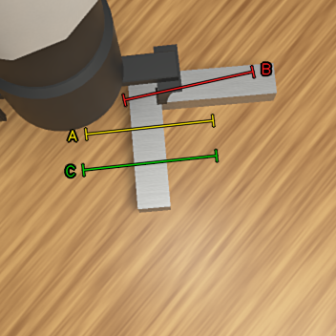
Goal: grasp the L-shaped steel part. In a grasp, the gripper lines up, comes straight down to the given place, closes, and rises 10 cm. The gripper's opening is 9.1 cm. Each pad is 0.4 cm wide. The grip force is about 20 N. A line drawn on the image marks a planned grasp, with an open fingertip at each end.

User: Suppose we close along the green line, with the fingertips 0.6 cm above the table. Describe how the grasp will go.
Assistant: It's held firmly, and lifts cleanly.
